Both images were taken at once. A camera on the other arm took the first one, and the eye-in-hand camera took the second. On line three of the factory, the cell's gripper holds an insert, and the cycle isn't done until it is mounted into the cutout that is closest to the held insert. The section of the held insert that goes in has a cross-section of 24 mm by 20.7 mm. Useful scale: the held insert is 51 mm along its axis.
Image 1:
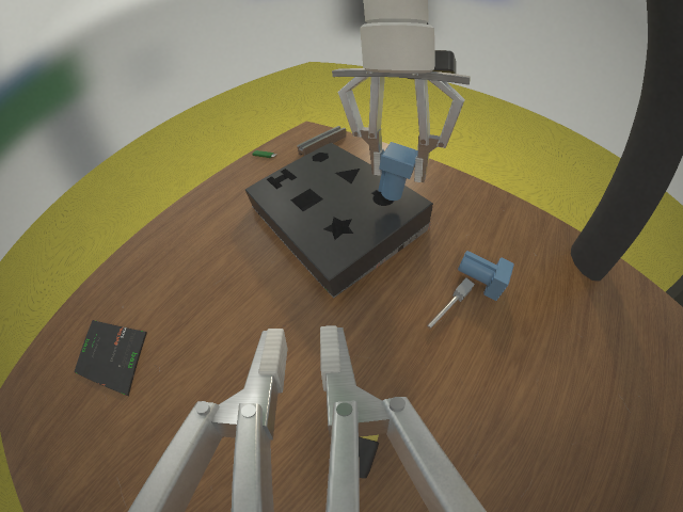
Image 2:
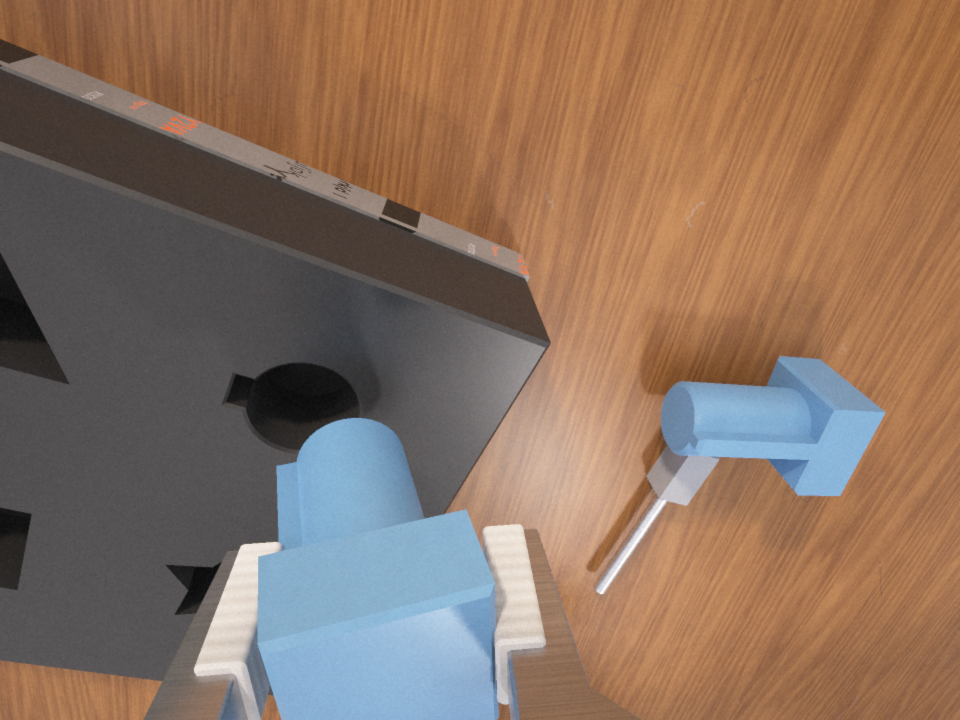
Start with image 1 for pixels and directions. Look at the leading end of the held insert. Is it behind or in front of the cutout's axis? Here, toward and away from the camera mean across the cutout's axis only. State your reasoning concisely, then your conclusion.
Image 1: tip at [391, 194], cutout at [383, 198]
Image 2: tip at [350, 458], cutout at [303, 410]
Let g be the gap along the axis, d the offset away from image 1's camera, and s the offset to the right in image 1
s ≈ 7.8 mm
In image 1 it looks 3.5 mm out along the axis: 0.74 g + 0.67 d - 0.01 s = 3.5
In image 2 it looks 8.1 mm out along the axis: 0.62 g - 0.65 d - 0.43 s = 8.1
Solving: g = 11.2 mm, d = -7.0 mm
Answer: In front

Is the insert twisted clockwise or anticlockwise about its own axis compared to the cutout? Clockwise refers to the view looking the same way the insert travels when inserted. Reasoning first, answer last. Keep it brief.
Across its tip, its midline runs from [381, 191] to [401, 198]
Matched to the cutout, that would run from [383, 188] to [399, 200]
So it's rolled about 27° anticlockwise
Answer: Anticlockwise

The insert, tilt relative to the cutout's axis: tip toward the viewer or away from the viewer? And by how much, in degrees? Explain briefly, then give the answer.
If it were straight, the insert would be seen about 49° from end-on
It's seen about 51° from end-on
Its back end leans 51 - 49 = 2° away from the viewer, so its tip points toward the viewer
Answer: Toward, 2°

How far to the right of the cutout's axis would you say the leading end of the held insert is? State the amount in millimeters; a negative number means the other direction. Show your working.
Tip at [391, 194], cutout at [383, 198]
Gap along the axis ≈ 11.1 mm
Pushed straight in, it lands at [391, 202]
Its miss has a component of 7.4 px to the right
Scale that way ≈ 0.95 px/mm
Offset = 7.4 / 0.95 = 7.8 mm
Answer: 7.8

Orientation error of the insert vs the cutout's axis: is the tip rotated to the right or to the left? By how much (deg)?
Left, 10°

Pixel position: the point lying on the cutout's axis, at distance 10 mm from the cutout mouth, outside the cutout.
[383, 190]

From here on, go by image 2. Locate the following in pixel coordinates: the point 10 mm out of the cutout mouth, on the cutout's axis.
[298, 443]

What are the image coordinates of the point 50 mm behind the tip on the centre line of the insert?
[393, 685]

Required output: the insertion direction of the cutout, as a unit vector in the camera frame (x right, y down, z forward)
[-0.12, -0.56, 0.82]

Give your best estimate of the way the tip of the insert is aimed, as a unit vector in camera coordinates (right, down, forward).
[-0.28, -0.48, 0.83]

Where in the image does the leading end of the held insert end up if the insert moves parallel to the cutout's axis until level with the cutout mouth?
[352, 423]

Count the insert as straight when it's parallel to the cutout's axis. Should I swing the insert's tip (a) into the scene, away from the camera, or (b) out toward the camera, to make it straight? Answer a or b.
b

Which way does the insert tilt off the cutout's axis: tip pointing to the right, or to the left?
Left

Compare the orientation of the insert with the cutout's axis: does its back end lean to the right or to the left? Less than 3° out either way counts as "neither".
Right
